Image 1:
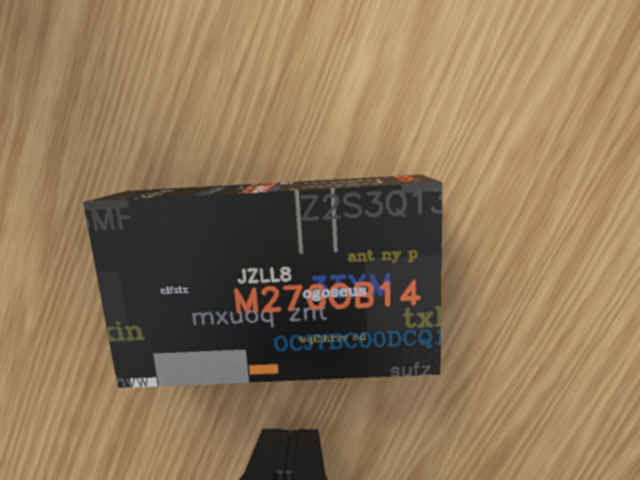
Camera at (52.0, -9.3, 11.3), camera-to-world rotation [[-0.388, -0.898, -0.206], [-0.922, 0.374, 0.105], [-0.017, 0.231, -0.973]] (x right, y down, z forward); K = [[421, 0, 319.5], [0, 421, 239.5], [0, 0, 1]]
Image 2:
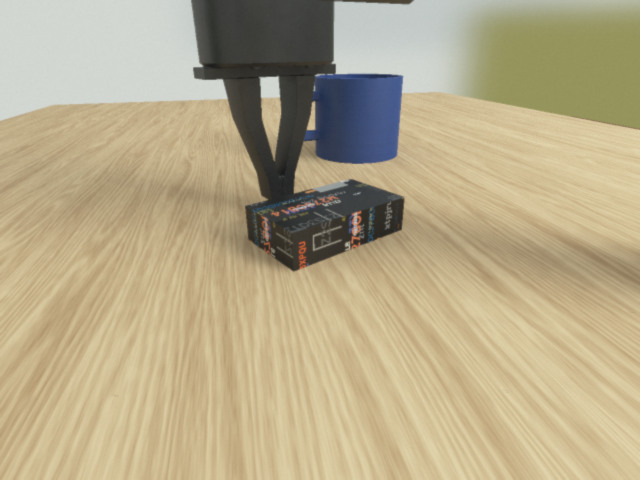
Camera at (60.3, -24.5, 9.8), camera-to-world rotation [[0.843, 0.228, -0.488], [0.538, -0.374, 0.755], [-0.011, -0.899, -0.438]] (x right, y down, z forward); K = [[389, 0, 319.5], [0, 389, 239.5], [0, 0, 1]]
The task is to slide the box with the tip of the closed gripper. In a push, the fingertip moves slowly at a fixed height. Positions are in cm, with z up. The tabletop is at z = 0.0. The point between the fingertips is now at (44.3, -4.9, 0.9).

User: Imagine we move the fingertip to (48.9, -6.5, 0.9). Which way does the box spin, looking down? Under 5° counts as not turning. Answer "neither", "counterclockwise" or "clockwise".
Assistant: neither

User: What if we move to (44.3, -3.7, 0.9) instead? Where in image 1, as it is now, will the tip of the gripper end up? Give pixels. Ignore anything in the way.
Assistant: (253, 466)
